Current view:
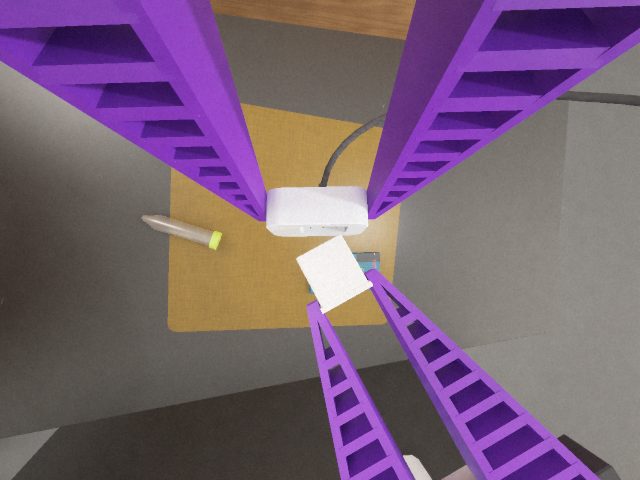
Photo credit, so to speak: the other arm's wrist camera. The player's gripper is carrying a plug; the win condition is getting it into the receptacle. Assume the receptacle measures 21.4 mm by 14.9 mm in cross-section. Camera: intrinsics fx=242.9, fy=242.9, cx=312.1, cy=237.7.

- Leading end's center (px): (318, 247)
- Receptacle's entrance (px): (323, 229)
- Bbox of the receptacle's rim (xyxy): [299, 226, 348, 233]
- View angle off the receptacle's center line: 79°
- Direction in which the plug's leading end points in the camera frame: [-0.48, -0.87, 0.13]
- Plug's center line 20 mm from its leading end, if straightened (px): (319, 294)
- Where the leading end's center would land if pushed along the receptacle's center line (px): (318, 227)

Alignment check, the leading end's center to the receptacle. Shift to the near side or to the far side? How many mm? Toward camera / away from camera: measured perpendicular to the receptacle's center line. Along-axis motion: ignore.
Can't tell exactly from this view: probably between 2.0 mm to the near side and 9.0 mm to the far side. I'd look again from closer, or from another side.

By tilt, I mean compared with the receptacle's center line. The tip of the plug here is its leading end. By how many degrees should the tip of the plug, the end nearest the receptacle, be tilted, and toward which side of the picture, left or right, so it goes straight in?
28° to the right

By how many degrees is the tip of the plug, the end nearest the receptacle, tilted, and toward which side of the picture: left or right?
28° to the left

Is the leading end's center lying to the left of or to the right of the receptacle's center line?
Left

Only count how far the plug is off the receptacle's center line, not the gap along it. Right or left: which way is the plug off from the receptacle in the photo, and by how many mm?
Left, 2.4 mm
